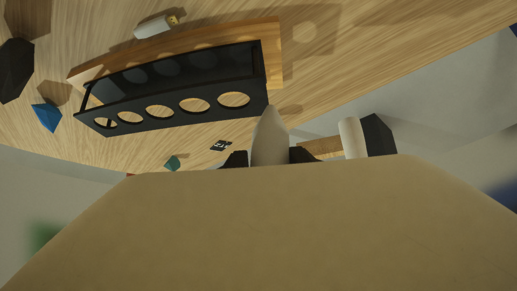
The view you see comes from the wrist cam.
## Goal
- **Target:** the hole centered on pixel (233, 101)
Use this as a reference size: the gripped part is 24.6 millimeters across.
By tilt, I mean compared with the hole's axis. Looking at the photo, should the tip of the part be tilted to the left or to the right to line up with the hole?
To the left.
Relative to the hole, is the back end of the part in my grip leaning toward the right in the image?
No
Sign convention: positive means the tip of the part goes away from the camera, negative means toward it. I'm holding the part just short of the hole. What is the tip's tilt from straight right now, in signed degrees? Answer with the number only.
4
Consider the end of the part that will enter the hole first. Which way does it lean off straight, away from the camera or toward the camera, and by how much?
Away from the camera, 4°
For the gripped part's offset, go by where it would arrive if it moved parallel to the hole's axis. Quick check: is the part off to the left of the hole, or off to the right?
It's off to the right.
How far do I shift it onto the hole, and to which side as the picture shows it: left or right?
26.9 mm to the left
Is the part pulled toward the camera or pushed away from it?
pulled
